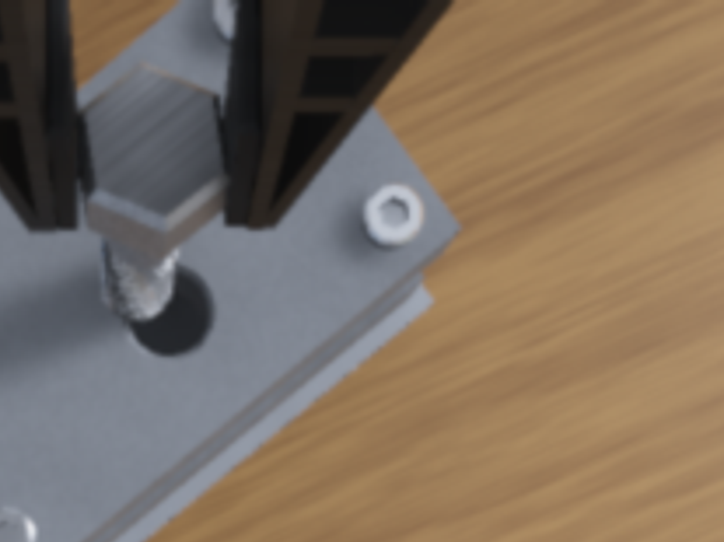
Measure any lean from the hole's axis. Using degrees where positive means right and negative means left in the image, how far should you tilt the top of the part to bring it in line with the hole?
-3°
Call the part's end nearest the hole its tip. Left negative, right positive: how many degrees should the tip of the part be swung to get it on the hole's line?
3°
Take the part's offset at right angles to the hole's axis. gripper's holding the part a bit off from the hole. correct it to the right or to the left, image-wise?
to the right
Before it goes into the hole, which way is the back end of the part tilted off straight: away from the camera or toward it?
The back end is tilted 5° away from the camera.
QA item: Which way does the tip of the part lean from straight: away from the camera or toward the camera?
The tip leans 5° toward the camera.
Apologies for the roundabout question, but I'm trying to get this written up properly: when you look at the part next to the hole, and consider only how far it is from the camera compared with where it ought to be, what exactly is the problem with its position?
It's too far from the camera
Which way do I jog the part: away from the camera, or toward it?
toward
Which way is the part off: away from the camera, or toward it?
away
